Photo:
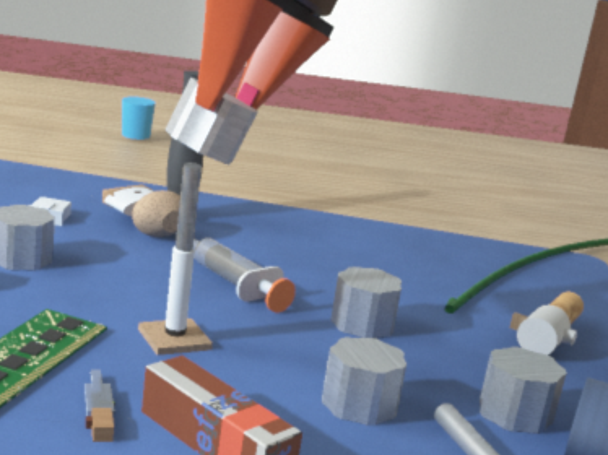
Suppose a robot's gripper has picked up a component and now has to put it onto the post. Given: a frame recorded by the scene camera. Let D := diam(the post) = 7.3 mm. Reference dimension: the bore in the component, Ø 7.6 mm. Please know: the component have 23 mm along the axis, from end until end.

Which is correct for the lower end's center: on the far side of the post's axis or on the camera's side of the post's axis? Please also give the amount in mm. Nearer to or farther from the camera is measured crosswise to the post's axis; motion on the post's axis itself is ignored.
Unclear from this view: probably between 4.0 mm to the camera's side and 6.0 mm to the far side. I'd look again from closer, or from another side.
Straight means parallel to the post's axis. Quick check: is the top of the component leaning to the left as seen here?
No.
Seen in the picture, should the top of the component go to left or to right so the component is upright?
left
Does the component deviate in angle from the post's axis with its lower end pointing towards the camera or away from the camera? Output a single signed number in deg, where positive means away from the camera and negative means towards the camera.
-8
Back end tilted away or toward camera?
away
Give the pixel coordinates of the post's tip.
[192, 165]
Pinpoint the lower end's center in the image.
[199, 147]
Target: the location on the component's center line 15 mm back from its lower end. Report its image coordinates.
[216, 113]
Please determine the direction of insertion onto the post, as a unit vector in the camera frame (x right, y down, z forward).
[-0.12, 0.92, 0.37]
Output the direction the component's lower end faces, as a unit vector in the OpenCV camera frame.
[-0.46, 0.86, 0.21]
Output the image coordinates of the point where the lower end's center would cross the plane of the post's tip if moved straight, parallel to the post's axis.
[197, 166]
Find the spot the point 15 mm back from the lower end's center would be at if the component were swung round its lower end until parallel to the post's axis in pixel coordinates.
[202, 110]
